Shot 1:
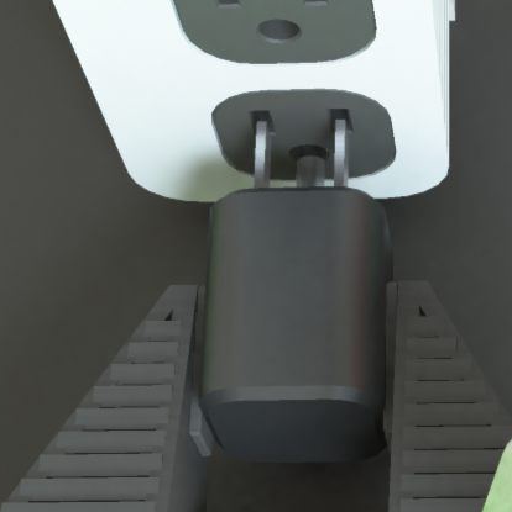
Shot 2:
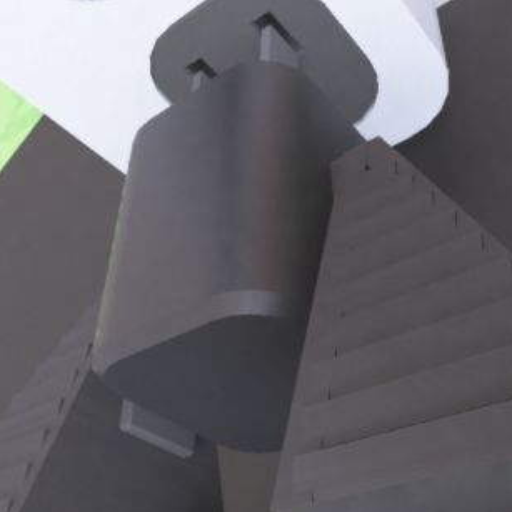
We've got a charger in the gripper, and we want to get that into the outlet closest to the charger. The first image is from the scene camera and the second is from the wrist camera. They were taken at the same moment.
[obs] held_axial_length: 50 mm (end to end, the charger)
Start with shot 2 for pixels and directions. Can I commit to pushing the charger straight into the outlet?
Yes. It's lined up and straight, so guide it straight in.
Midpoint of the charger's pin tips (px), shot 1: (307, 143)
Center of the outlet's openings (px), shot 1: (305, 137)
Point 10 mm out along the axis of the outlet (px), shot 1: (302, 191)
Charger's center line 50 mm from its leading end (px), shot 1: (296, 431)
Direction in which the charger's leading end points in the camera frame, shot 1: [0.01, -0.90, 0.44]
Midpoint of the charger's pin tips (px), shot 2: (267, 86)
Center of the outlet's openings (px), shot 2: (265, 82)
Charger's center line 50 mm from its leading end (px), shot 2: (255, 393)
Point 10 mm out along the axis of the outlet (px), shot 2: (263, 129)
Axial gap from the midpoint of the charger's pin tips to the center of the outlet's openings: 1.1 mm
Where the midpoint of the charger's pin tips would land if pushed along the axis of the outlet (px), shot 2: (267, 81)
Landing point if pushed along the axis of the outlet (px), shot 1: (307, 137)
